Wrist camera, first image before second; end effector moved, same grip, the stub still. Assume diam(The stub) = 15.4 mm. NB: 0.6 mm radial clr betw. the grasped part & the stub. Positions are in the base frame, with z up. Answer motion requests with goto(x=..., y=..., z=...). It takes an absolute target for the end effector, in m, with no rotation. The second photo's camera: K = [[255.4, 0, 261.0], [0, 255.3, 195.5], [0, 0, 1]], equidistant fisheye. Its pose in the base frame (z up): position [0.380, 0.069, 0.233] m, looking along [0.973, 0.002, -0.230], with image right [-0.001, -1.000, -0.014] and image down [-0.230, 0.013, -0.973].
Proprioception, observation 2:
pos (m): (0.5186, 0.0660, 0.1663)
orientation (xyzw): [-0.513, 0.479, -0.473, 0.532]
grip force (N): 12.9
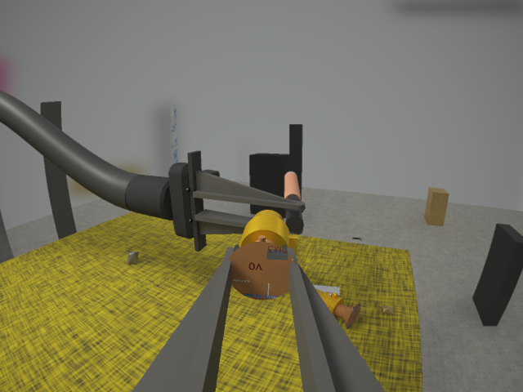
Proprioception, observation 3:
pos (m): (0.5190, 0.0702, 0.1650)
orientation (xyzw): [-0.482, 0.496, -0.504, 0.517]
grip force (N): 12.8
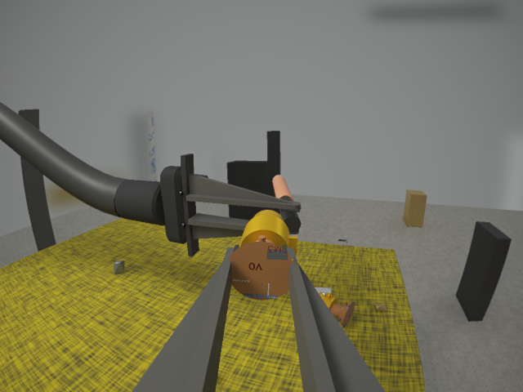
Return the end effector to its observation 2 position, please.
goto(x=0.5186, y=0.0660, z=0.1663)
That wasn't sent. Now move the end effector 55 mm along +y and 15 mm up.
goto(x=0.5190, y=0.1252, z=0.1800)
